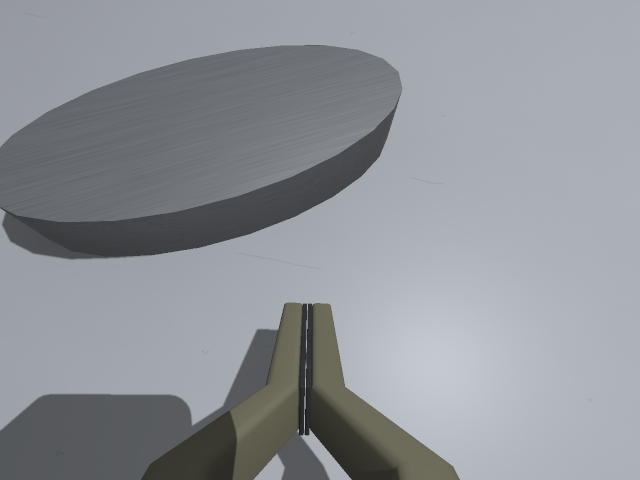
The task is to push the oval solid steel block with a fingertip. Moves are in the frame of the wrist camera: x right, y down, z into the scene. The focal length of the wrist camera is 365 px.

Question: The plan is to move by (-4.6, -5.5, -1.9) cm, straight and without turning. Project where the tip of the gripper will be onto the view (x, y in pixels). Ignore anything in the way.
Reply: (102, 104)

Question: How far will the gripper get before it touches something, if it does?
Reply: All the way

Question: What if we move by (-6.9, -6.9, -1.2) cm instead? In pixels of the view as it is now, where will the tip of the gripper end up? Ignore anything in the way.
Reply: (21, 57)
